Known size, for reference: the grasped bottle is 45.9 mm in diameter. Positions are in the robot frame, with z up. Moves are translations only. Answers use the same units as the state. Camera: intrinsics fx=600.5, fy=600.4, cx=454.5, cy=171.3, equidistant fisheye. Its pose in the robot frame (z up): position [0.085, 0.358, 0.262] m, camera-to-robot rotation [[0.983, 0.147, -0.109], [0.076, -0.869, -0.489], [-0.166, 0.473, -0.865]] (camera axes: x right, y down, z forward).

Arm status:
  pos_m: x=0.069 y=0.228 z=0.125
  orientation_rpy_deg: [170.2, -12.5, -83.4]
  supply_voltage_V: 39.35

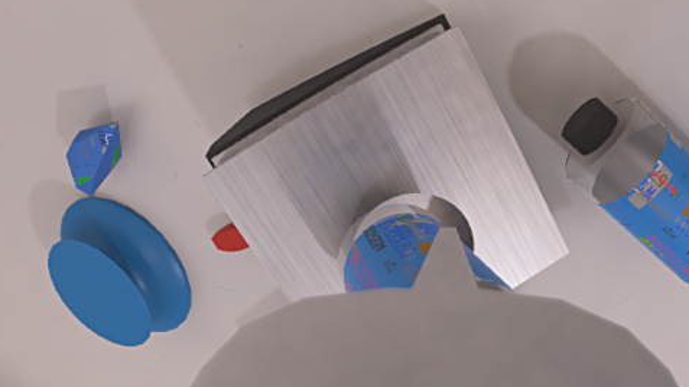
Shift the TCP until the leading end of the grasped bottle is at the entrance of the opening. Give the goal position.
x=0.074 y=0.220 z=0.109
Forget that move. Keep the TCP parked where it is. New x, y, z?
x=0.069 y=0.228 z=0.125
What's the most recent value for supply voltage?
39.35 V
